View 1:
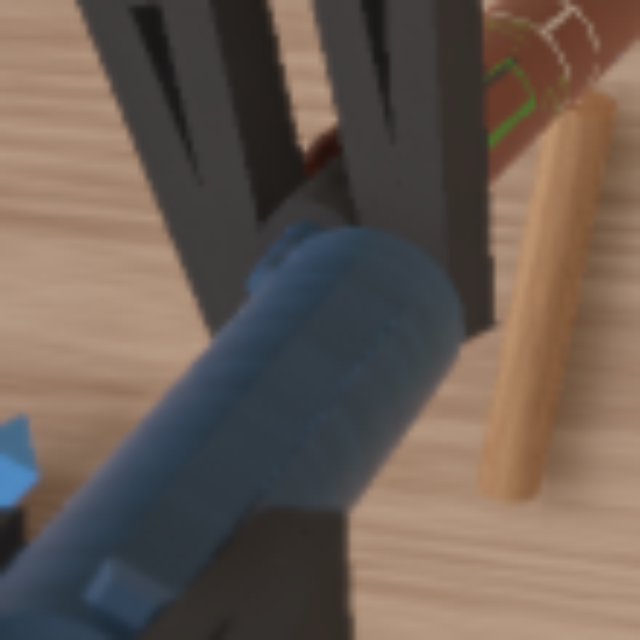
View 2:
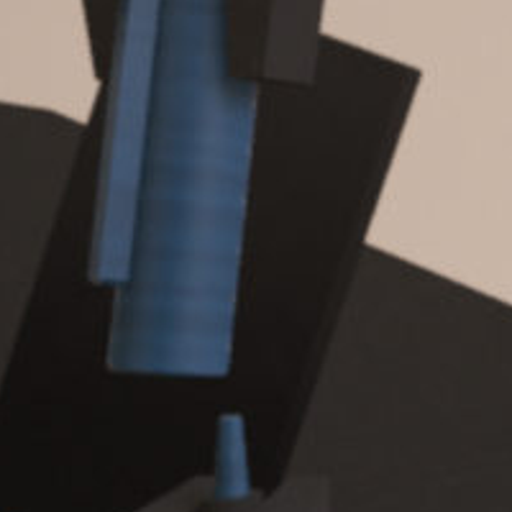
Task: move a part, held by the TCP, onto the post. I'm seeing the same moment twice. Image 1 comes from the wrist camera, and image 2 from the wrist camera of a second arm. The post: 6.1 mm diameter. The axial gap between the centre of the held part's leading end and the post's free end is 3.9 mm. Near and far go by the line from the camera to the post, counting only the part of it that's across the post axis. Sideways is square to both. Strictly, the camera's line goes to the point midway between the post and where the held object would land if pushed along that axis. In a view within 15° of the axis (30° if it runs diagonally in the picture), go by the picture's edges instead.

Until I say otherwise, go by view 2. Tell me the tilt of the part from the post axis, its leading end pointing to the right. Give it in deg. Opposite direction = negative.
-6
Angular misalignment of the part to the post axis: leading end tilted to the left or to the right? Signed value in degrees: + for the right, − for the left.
-6
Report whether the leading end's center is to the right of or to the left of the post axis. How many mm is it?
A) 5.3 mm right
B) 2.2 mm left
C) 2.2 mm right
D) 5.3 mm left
D
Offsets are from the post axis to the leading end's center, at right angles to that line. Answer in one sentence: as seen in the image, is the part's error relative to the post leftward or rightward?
Its error is leftward.
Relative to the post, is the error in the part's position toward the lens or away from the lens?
Away from the lens
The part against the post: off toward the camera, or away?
away
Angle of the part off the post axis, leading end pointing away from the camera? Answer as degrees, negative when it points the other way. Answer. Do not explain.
-5
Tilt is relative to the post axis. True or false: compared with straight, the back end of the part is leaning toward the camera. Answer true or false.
false
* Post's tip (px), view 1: (264, 285)
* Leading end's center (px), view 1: (368, 315)
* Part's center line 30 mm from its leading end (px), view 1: (134, 610)
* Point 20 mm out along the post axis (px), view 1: (121, 409)
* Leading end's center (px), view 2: (167, 372)
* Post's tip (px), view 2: (230, 417)
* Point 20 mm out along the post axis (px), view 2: (227, 201)
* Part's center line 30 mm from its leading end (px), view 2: (202, 59)
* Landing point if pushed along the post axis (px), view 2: (168, 413)
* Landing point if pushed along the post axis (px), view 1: (390, 293)
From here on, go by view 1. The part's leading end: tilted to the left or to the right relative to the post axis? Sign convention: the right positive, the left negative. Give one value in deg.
2
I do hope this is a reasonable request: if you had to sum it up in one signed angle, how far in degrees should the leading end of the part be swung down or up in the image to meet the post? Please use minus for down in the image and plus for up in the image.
-8°
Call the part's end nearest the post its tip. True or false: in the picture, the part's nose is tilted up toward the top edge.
True
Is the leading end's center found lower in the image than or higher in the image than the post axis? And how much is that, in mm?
Lower, 0.4 mm
